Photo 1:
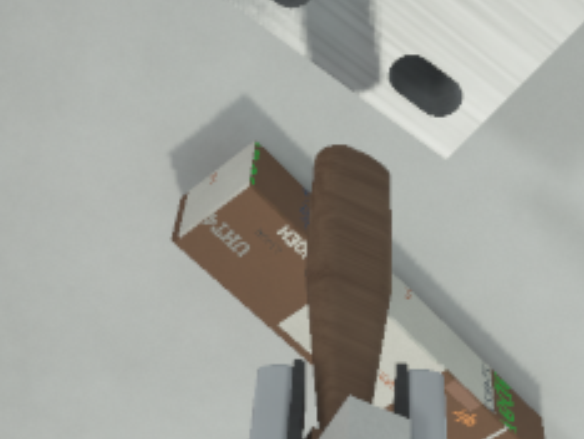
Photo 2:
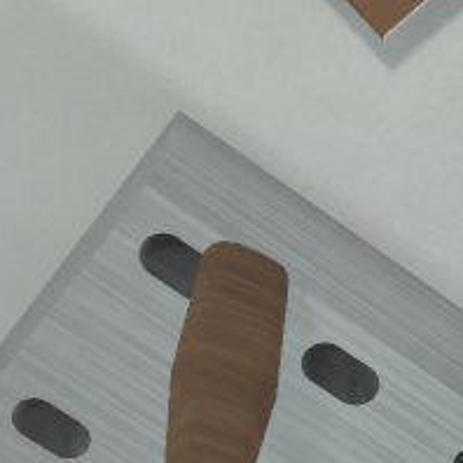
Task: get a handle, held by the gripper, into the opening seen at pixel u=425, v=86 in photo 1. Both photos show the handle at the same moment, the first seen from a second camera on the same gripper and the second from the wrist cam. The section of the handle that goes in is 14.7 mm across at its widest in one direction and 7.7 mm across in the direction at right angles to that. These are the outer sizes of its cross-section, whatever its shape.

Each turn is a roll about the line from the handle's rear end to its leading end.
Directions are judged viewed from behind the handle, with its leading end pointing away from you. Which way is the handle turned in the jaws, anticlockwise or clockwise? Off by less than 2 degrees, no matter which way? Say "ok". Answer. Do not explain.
clockwise
